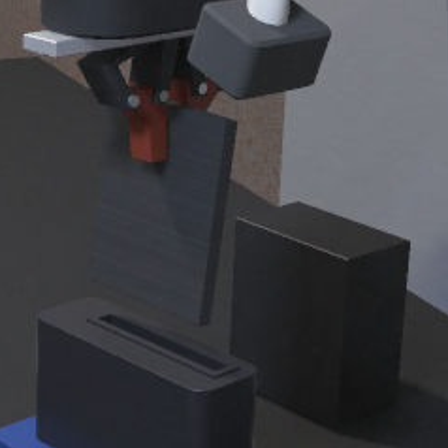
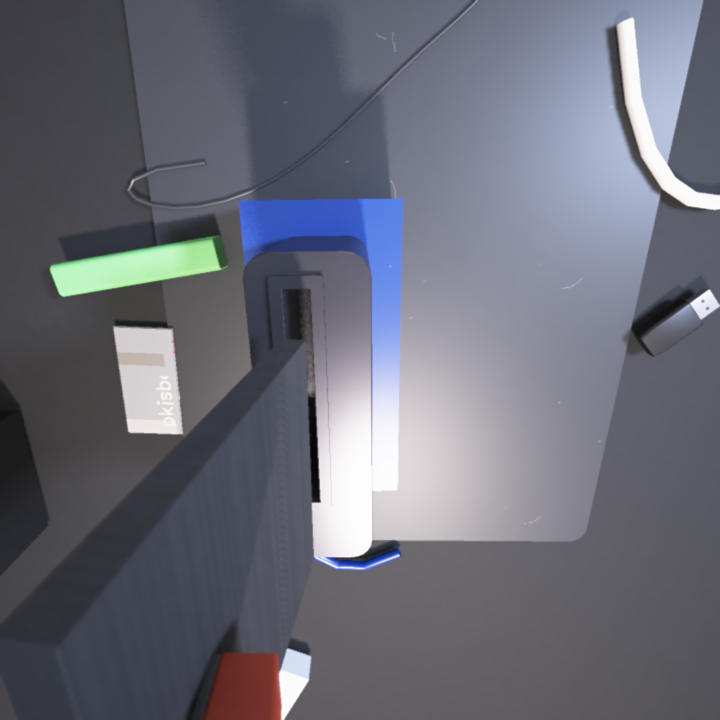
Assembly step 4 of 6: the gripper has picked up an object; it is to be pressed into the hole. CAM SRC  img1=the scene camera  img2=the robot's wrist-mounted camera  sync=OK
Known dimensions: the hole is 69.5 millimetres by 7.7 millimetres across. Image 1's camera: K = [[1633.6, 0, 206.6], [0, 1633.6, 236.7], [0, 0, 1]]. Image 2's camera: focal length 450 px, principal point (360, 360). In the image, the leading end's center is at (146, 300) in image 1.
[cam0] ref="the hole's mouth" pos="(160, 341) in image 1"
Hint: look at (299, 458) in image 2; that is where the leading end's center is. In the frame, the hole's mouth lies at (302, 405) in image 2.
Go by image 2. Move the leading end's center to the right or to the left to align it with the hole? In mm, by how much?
2.7 mm left
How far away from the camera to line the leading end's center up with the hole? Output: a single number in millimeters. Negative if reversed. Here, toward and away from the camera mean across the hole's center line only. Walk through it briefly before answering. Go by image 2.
Image 2: leading end at (299, 458), hole at (302, 405)
Image 1: leading end at (146, 300), hole at (160, 341)
Let g be the gap along the axis, d the offset away from image 2's camera, and s the offset to the right in image 2
s ≈ 2.7 mm
In image 2 it looks 14.2 mm out along the axis: 0.44 g + 0.9 d - 0.02 s = 14.2
In image 1 it looks 16.1 mm out along the axis: 0.92 g + 0.34 d - 0.18 s = 16.1
Solving: g = 14.9 mm, d = 8.6 mm
So: -8.6
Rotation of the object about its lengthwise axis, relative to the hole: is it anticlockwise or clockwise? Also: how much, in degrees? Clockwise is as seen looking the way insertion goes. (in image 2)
1° clockwise
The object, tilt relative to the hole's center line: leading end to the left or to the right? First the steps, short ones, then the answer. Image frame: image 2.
Leading end at (299, 458)
50 mm back along its center line: (225, 616)
If it were straight, that would be at (262, 617)
The difference has a component of 36.5 px to the left
At about 5.92 px/mm, that's 36.5 / 5.92 = 6.2 mm
Its tail end leans asin(6.2 / 50) = 7° that way, so its leading end points to the right
So: right
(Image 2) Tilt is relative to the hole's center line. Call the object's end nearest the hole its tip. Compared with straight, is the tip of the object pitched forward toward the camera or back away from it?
The tip is pitched forward toward the camera.
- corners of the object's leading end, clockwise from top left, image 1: (86, 278), (98, 276), (209, 325), (198, 326)
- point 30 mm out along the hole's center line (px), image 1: (163, 271)
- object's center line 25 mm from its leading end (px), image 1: (153, 241)
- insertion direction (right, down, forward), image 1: [-0.04, 0.94, 0.33]
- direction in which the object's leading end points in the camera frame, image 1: [-0.13, 0.96, 0.24]
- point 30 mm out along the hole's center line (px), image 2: (287, 459)
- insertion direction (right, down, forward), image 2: [0.00, -0.33, 0.94]
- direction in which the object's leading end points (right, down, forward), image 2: [0.13, -0.34, 0.93]
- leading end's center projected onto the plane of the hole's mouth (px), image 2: (305, 431)
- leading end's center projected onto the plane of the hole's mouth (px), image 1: (145, 334)
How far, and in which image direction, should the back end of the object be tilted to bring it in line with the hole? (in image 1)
5° to the left
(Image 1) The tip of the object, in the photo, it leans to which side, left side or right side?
left
